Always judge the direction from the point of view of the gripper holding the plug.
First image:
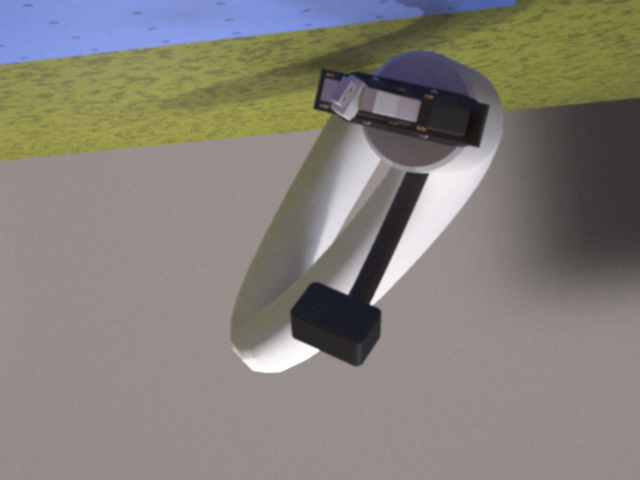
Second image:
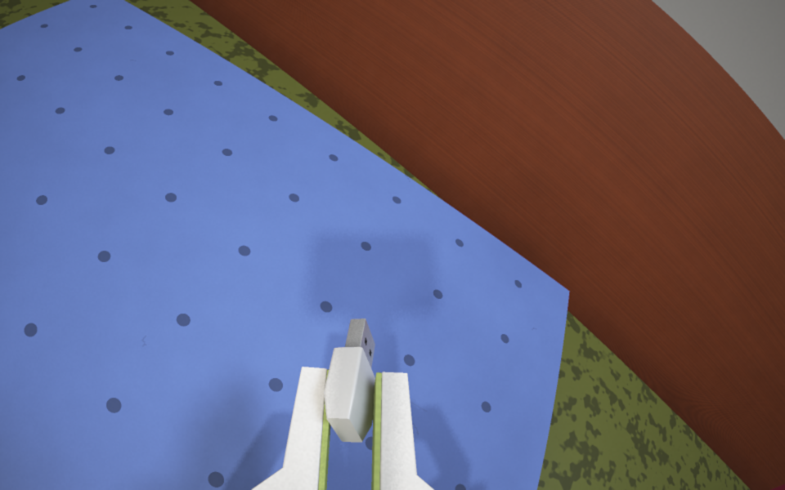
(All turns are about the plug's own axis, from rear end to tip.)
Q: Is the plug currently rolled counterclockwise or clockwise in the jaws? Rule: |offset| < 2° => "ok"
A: Counterclockwise
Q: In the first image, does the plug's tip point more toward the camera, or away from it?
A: Toward
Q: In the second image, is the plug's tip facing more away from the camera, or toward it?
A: Away
